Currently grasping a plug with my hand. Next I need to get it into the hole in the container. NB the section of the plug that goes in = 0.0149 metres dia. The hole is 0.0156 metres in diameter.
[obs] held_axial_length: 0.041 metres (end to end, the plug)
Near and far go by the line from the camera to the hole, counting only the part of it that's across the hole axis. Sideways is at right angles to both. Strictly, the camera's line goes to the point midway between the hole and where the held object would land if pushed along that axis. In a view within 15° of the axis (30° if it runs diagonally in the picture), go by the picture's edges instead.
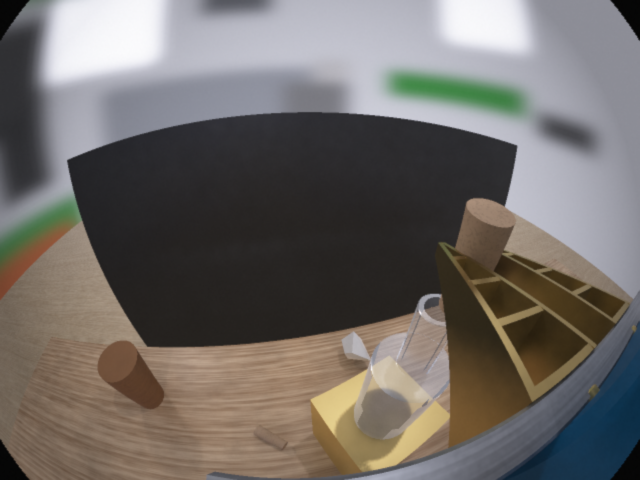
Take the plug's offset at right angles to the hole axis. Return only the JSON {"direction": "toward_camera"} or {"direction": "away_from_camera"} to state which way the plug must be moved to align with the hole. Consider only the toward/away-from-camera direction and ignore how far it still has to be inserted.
{"direction": "away_from_camera"}
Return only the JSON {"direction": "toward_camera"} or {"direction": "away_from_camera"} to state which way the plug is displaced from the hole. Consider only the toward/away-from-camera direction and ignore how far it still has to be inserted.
{"direction": "toward_camera"}
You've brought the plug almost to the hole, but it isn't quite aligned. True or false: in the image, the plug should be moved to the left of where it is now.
True
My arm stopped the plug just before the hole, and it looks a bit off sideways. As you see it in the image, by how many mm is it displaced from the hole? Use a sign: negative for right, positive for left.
-4.7 mm
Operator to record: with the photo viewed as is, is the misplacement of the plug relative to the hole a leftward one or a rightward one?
Rightward
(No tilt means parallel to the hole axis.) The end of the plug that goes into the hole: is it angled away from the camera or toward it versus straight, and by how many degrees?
Away from the camera, 10°
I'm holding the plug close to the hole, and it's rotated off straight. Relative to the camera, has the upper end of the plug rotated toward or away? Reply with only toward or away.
toward
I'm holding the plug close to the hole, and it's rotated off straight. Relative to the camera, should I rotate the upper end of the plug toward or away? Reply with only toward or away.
away
